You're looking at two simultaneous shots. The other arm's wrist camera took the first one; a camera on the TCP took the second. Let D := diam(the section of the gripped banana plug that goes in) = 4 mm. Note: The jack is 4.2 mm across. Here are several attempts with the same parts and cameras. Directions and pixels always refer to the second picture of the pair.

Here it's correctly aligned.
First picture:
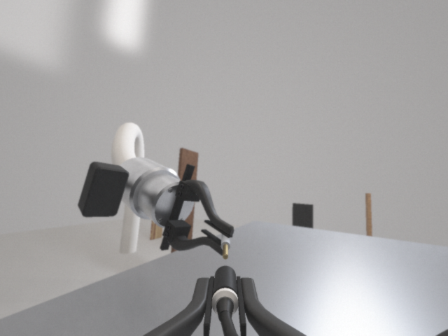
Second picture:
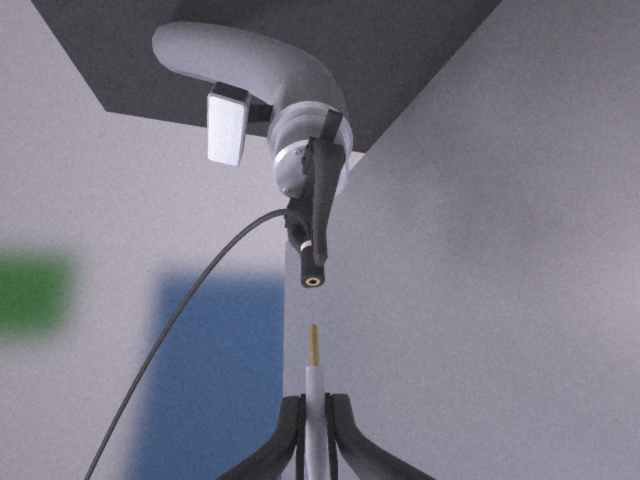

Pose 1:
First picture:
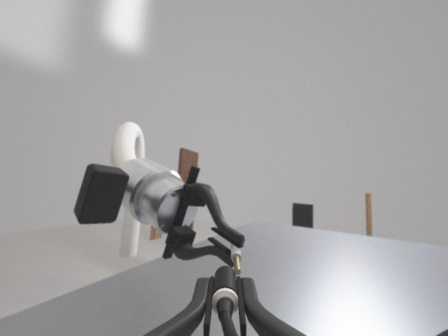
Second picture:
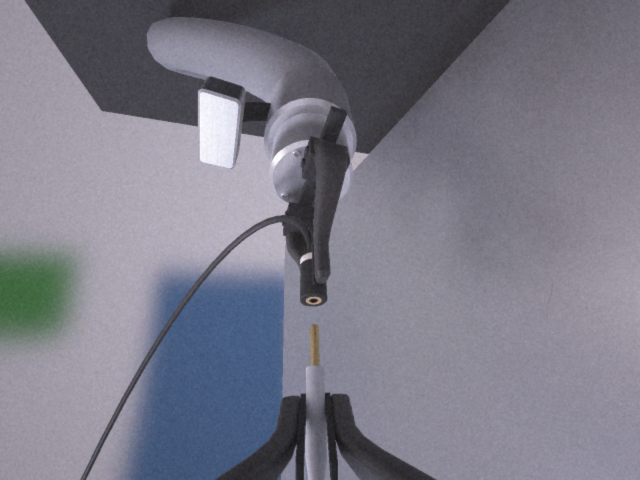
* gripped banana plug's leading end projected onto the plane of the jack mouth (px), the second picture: (314, 308)

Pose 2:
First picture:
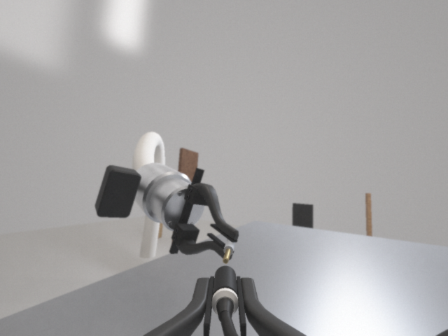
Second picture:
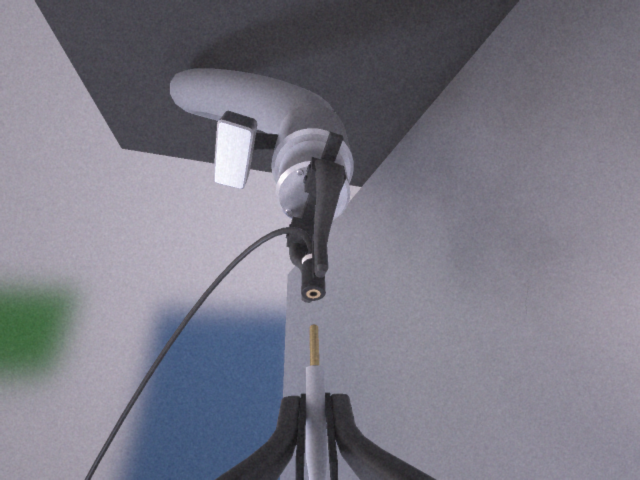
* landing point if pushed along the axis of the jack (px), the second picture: (313, 294)

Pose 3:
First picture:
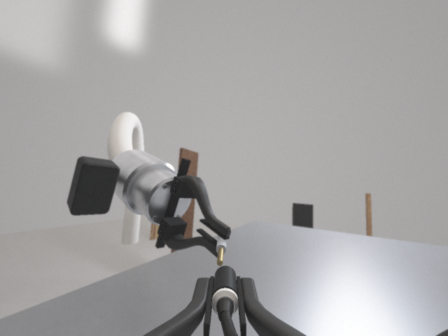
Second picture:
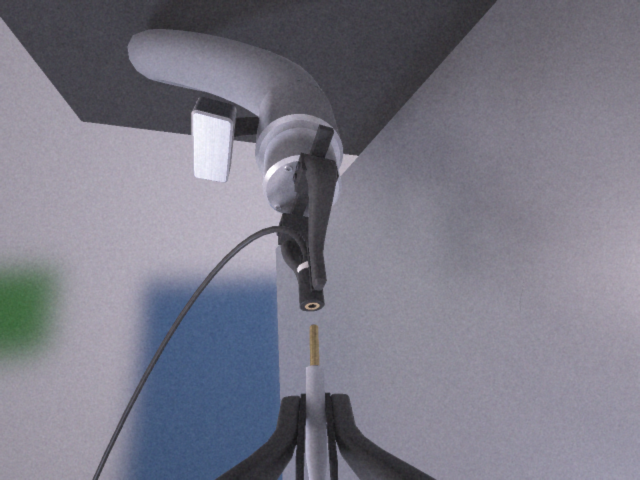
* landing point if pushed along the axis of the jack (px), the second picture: (311, 302)

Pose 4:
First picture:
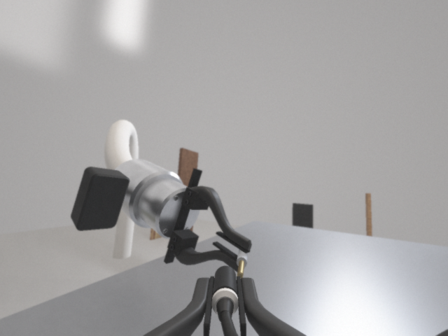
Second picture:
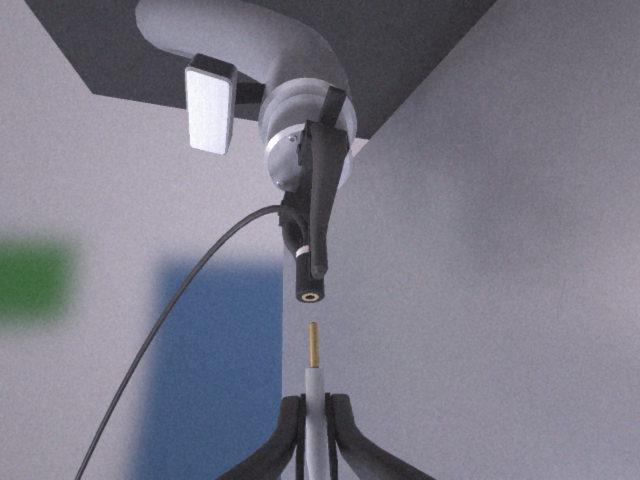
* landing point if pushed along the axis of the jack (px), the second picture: (313, 307)

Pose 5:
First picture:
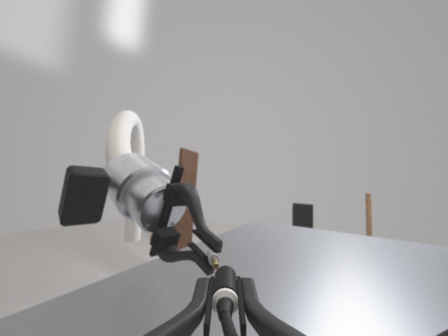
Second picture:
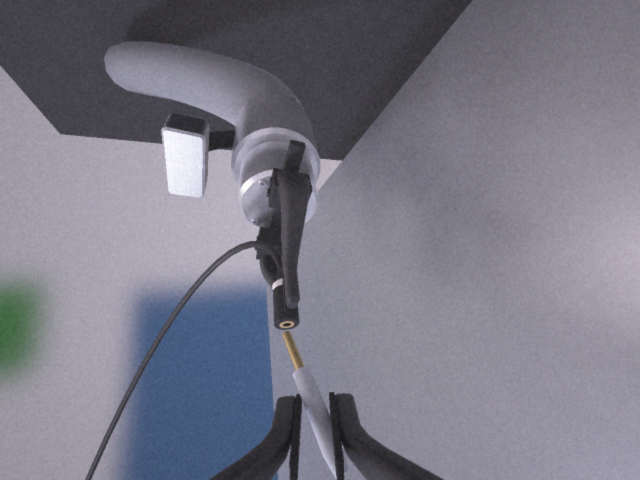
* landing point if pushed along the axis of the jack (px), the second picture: (285, 319)
